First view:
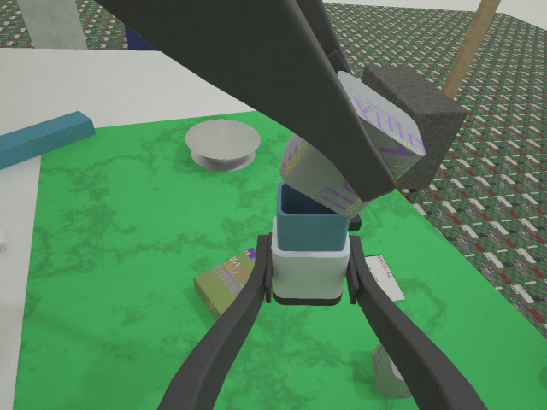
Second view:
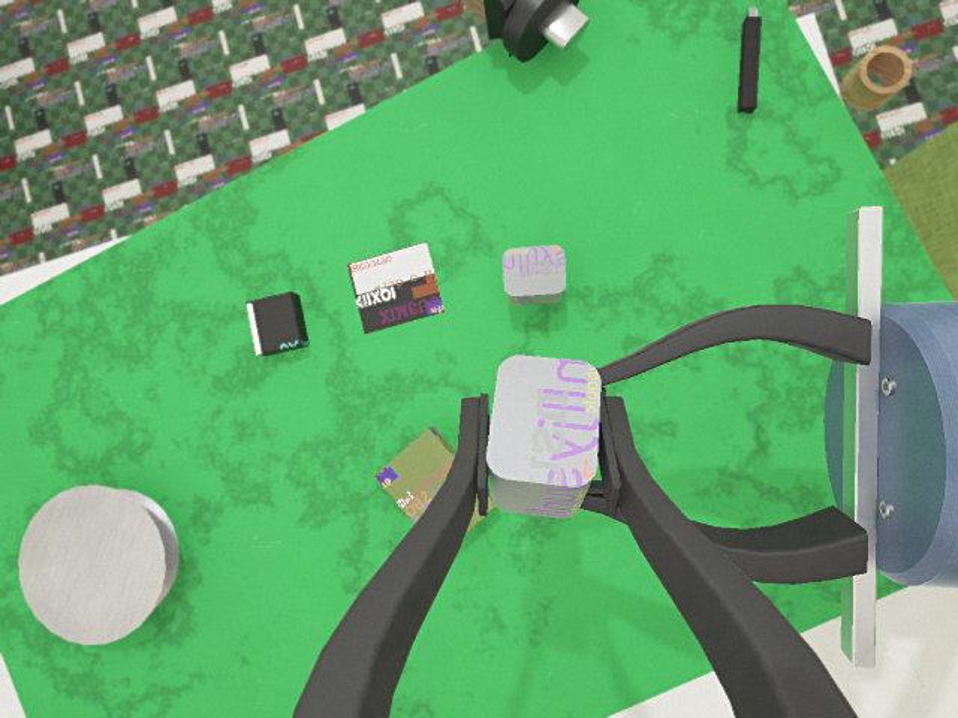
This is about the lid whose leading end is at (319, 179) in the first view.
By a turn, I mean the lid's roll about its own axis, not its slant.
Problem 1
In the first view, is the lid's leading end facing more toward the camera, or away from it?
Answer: Away
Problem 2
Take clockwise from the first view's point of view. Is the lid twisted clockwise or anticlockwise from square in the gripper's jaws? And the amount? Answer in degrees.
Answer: 7 deg clockwise
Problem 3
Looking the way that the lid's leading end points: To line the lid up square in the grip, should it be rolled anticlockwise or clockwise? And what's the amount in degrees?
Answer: 7 deg anticlockwise
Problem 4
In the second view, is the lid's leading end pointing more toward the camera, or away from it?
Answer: Away
